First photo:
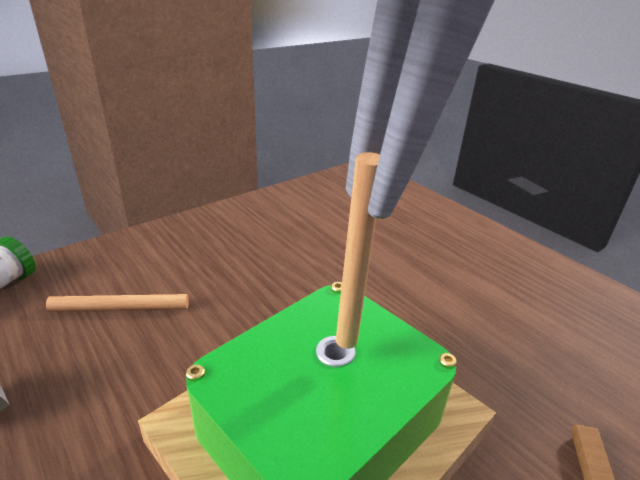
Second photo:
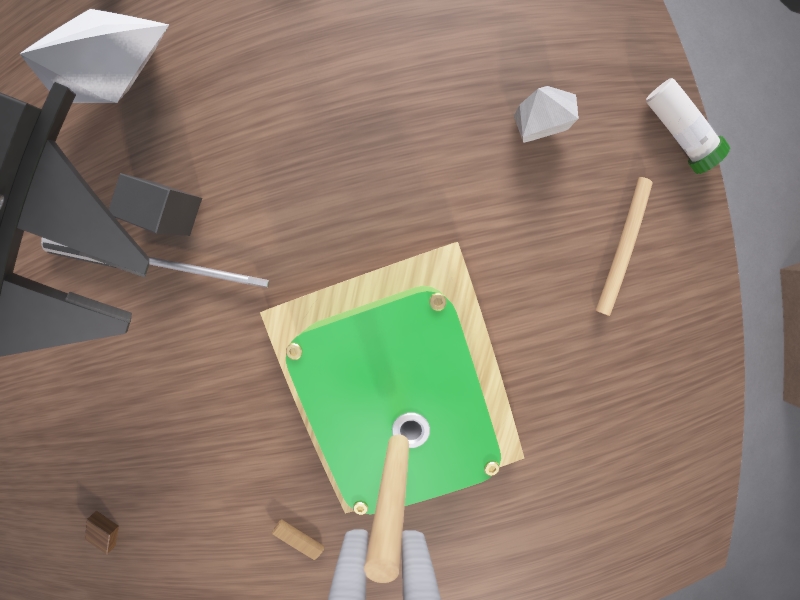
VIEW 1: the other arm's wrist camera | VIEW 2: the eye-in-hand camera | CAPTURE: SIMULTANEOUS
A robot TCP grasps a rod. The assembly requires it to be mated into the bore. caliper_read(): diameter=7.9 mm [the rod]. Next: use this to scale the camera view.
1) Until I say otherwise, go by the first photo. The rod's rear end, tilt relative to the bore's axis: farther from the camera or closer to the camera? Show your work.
If it were straight, the rod would be seen about 45° from end-on
It's seen about 43° from end-on
Its rear end leans 45 - 43 = 2° closer to the camera, so its tip points farther from the camera
=> Closer
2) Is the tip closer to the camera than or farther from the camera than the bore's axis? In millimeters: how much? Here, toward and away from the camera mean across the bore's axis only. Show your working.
The first photo: tip at [346, 340], bore at [335, 349]
The second photo: tip at [398, 444], bore at [411, 431]
Let g be the gap along the axis, d the offset away from the first photo's camera, and s the offset to the right in the first photo
s ≈ 3.7 mm
In the first photo it looks 3.6 mm out along the axis: 0.69 g + 0.72 d - 0.01 s = 3.6
In the second photo it looks -4.8 mm across the axis (right is positive): 0.83 d - 0.56 s = -4.8
Solving: g = 8.7 mm, d = -3.3 mm
=> Closer, 3.3 mm
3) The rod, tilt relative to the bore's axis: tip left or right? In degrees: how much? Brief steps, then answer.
Tip at [346, 340]
50 mm back along its center line: [361, 224]
If it were straight, that would be at [358, 220]
The difference has a component of 3.4 px right
At about 3.36 px/mm, that's 3.4 / 3.36 = 1.0 mm
Its rear end leans asin(1.0 / 50) = 1° that way, so its tip points left
=> Left, 1°
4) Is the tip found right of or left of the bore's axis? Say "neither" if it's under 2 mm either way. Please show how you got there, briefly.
Tip at [346, 340], bore at [335, 349]
Gap along the axis ≈ 8.8 mm
Pushed straight in, it lands at [345, 357]
Its miss has a component of 9.9 px right
Scale that way ≈ 2.69 px/mm
Offset = 9.9 / 2.69 = 3.7 mm
=> Right
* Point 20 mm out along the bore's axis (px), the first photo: [339, 309]
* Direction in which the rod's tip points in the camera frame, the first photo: [-0.06, 0.81, 0.58]
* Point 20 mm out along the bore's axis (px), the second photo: [412, 453]
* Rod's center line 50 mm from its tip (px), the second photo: [388, 519]
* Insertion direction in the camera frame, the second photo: [0.02, -0.12, 0.99]
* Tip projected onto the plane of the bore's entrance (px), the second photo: [398, 434]
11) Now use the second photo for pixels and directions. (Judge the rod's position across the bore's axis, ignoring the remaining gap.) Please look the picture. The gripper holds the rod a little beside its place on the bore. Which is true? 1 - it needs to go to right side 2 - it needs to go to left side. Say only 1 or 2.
1
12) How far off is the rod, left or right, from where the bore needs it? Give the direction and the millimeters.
4.8 mm left
